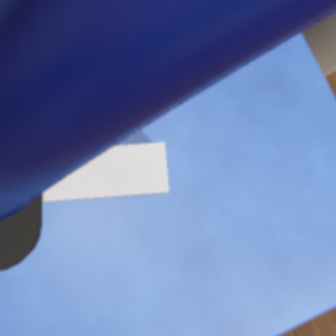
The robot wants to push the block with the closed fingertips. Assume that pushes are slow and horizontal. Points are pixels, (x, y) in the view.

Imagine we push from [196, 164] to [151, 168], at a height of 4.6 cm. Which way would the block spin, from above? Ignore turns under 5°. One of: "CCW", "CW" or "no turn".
no turn

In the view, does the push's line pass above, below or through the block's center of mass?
Through it

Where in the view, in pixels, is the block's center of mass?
[100, 173]
